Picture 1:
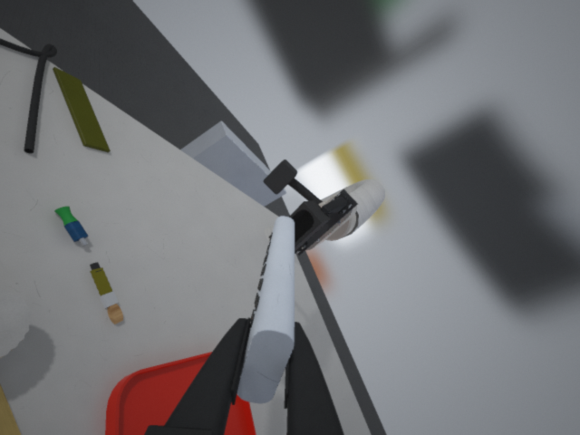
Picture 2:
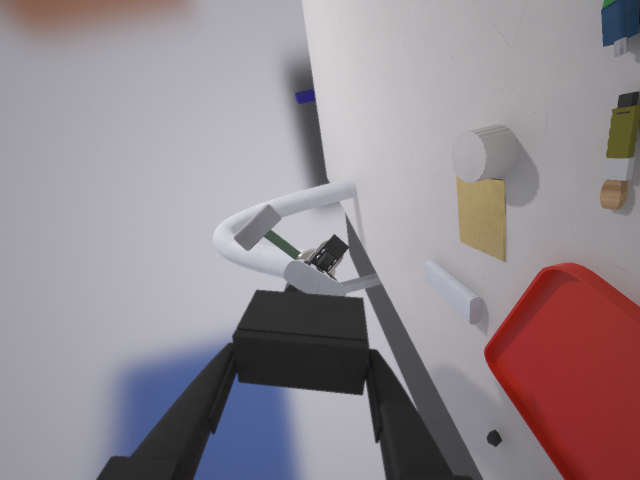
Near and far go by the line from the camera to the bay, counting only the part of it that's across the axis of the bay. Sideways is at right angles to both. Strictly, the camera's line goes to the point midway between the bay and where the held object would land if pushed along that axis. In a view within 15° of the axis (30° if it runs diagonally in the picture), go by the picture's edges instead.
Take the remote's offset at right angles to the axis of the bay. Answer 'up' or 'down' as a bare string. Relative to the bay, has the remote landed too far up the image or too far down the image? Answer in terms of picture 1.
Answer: down
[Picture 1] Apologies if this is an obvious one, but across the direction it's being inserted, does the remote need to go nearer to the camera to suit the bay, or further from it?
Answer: further
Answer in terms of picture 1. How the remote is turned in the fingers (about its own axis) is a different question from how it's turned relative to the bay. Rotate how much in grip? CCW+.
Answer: +12.5°
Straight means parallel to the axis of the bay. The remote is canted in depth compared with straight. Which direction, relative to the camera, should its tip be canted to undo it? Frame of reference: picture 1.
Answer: Toward the camera
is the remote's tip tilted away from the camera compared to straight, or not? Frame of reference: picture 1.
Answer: yes
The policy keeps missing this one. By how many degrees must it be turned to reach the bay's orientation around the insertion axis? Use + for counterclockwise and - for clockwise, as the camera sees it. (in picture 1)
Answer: -26.5°
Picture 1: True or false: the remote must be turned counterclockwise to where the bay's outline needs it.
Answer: False
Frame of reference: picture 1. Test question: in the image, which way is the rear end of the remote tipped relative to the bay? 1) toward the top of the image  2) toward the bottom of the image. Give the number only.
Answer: 2
